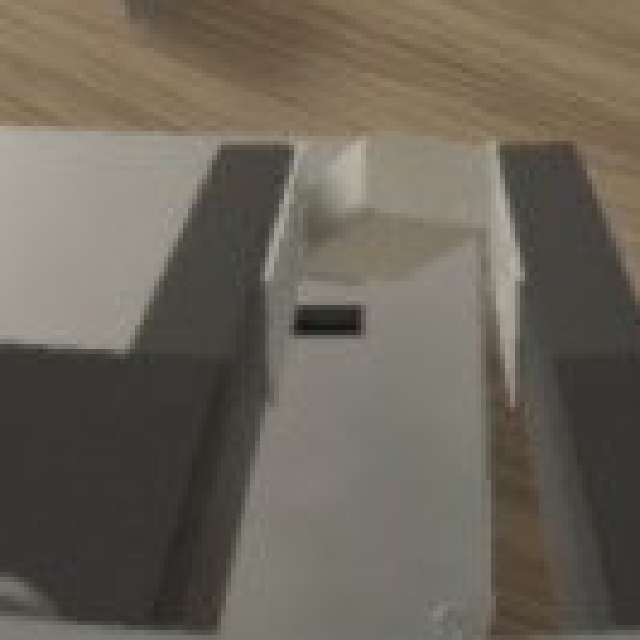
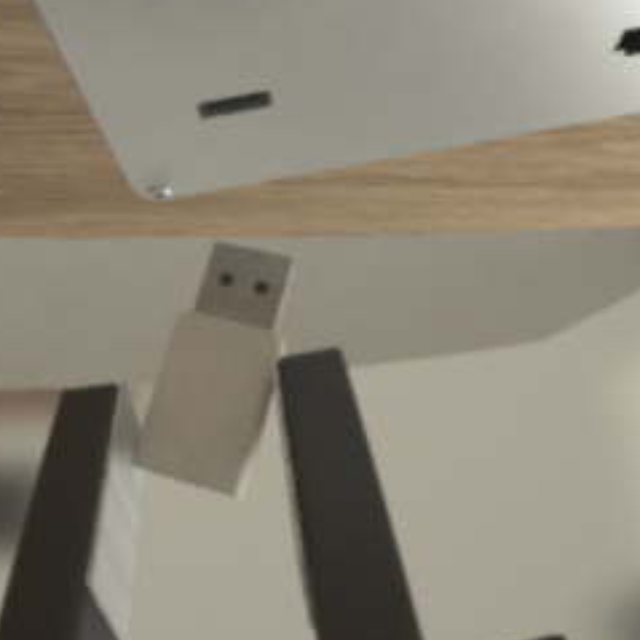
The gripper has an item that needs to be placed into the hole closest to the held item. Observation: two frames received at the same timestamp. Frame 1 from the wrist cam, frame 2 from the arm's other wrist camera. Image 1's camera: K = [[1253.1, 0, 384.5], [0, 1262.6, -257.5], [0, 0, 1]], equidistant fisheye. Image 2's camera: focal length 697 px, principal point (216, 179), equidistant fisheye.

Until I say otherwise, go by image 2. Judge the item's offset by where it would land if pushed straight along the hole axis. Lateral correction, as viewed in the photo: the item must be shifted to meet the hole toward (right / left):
Right

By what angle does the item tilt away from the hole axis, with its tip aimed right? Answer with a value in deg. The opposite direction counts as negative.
24.0

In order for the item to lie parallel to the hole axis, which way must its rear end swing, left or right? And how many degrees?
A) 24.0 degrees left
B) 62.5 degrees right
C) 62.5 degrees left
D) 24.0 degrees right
D

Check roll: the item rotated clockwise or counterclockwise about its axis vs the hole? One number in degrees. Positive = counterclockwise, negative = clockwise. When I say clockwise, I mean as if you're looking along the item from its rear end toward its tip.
0.0
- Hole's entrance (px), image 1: (321, 321)
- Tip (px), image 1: (315, 264)
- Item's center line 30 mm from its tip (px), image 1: (412, 193)
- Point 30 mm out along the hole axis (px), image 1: (306, 257)
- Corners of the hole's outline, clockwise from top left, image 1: (279, 304), (364, 305), (364, 337), (278, 336)
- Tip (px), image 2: (255, 253)
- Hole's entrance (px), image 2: (234, 104)
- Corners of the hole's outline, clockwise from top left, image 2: (196, 103), (270, 89), (272, 105), (200, 119)
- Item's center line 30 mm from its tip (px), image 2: (197, 449)
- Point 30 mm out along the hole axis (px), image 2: (264, 273)
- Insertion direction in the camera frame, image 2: [-0.13, -0.87, 0.47]
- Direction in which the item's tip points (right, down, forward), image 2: [0.28, -0.86, 0.43]
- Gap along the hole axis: 27 mm
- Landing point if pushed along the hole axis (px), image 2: (229, 105)
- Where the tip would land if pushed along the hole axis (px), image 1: (327, 320)

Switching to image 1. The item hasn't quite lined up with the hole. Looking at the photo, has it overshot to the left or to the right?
It has overshot to the right.
